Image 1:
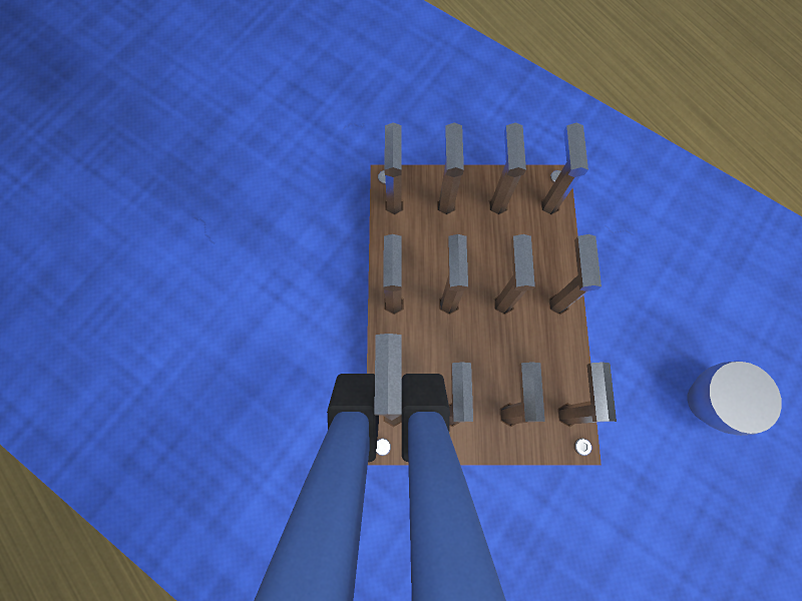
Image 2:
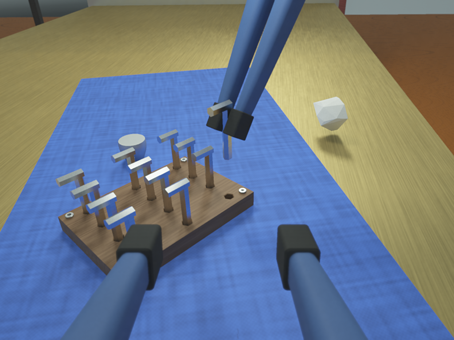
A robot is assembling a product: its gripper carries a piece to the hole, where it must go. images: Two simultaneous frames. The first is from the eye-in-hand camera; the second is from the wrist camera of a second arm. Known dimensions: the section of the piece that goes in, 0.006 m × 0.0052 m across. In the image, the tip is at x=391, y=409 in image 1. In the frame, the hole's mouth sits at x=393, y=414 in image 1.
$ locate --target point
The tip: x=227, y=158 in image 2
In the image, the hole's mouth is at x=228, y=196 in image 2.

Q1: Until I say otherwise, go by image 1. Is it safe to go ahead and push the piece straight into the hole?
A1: Yes. It's lined up and straight, so guide it straight in.

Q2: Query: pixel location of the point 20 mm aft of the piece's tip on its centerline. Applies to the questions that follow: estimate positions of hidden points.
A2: x=390, y=404

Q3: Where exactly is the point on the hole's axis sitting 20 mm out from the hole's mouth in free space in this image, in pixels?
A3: x=392, y=411

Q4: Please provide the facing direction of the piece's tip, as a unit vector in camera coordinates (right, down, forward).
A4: [0.00, 0.27, 0.96]

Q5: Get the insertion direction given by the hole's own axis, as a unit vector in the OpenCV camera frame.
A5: [0.00, 0.27, 0.96]

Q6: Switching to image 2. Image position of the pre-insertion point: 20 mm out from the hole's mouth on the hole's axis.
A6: x=228, y=171

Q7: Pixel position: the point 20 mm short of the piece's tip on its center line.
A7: x=226, y=129

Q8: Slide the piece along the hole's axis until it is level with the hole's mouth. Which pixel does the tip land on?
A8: x=228, y=196

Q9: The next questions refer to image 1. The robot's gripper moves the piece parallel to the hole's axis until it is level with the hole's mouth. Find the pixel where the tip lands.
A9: x=393, y=414
